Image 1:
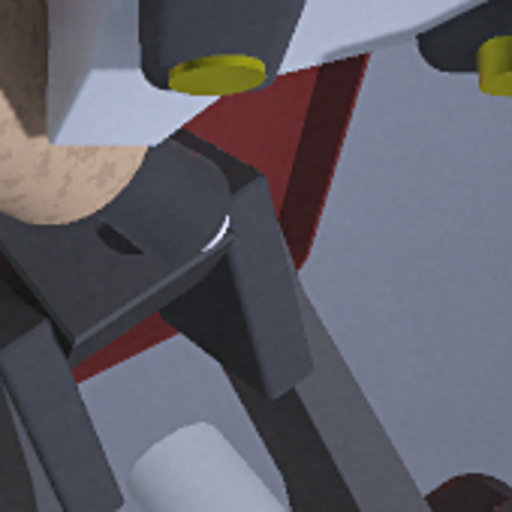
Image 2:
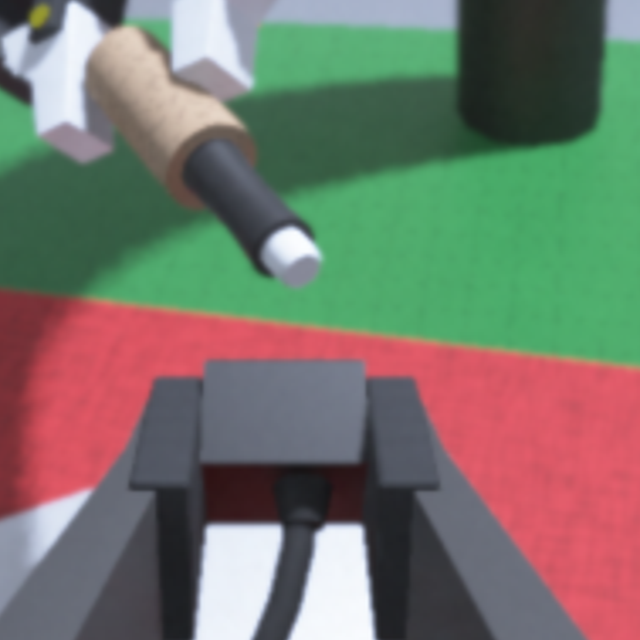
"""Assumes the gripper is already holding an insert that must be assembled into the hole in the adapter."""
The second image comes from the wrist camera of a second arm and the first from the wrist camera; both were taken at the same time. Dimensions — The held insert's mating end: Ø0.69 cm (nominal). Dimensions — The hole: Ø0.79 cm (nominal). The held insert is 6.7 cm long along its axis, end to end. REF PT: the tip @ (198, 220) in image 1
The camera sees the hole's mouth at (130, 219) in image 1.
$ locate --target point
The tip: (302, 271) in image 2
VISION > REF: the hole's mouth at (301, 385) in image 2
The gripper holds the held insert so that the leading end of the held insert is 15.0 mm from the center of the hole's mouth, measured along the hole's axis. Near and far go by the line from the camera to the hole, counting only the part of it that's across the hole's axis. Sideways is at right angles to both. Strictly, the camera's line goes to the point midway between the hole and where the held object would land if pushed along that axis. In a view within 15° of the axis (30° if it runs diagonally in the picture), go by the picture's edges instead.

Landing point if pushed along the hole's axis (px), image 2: (303, 361)
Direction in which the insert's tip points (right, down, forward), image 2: [0.47, 0.58, -0.66]

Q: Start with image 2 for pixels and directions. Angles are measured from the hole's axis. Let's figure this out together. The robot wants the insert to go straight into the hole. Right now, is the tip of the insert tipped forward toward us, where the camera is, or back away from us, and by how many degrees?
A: Forward toward us, 18 degrees.

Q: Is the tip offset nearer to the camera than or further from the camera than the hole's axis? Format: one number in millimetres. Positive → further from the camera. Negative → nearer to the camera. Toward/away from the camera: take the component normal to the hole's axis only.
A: -6.7

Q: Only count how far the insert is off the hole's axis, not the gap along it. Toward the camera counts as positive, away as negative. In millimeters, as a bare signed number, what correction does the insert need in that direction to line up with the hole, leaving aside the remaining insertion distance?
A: -6.7
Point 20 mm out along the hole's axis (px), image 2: (301, 267)
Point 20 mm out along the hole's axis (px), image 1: (165, 149)

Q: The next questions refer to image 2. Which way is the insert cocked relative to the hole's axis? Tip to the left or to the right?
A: Right

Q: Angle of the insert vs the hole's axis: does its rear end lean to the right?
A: No
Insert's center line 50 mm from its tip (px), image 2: (161, 109)
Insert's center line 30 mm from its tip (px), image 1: (59, 129)
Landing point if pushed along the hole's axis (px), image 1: (169, 266)

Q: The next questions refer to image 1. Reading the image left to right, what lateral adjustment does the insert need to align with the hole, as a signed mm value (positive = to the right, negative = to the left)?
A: -6.1 mm
